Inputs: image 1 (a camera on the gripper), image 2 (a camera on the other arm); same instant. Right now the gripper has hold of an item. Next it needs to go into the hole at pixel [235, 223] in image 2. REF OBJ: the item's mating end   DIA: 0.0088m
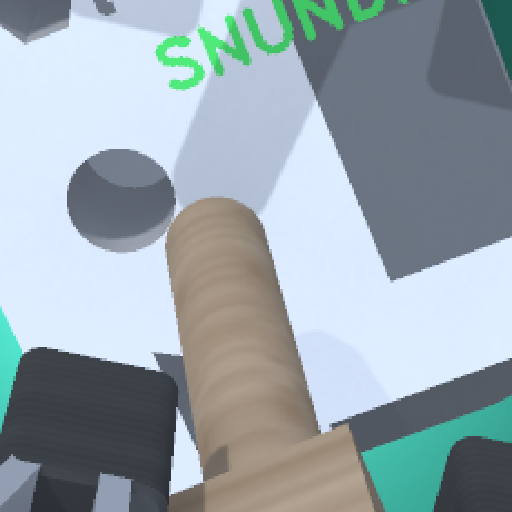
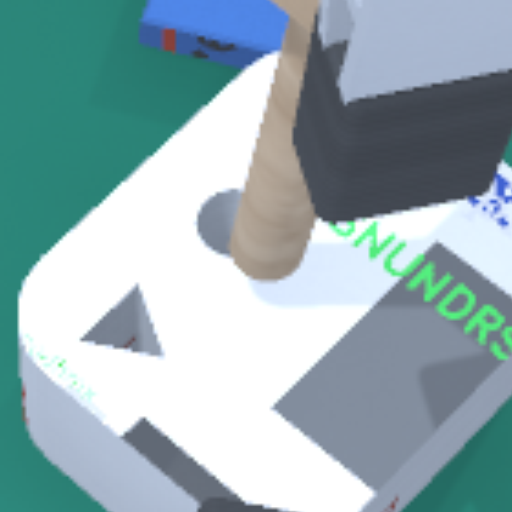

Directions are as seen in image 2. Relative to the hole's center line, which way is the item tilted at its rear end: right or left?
Right
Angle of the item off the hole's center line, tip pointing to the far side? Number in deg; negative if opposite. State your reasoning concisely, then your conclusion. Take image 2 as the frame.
If it were straight, the item would be seen about 30° from end-on
It's seen about 25° from end-on
Its rear end leans 30 - 25 = 5° to the near side, so its tip points to the far side
Answer: 5
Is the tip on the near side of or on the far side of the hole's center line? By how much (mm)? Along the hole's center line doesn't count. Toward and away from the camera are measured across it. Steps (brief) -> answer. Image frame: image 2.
Image 2: tip at (265, 251), hole at (235, 223)
Image 1: tip at (215, 241), hole at (120, 201)
Let g be the gap along the axis, d the offset away from image 2's camera, and s the offset to the right in image 2
s ≈ 4.1 mm
In image 2 it looks -2.8 mm out along the axis: 0.51 g + 0.86 d - 0.01 s = -2.8
In image 1 it looks 1.9 mm out along the axis: 0.32 g - 0.39 d - 0.86 s = 1.9
Solving: g = 7.6 mm, d = -7.7 mm
Answer: Near side, 7.7 mm
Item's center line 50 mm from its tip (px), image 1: (270, 493)
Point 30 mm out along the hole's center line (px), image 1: (98, 323)
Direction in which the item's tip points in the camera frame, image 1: [-0.10, -0.42, 0.90]
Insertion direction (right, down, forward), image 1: [-0.01, -0.41, 0.91]
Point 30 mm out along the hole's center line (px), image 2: (258, 82)
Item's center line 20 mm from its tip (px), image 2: (289, 174)
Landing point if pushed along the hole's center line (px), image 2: (259, 281)
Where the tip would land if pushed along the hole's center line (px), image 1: (216, 213)
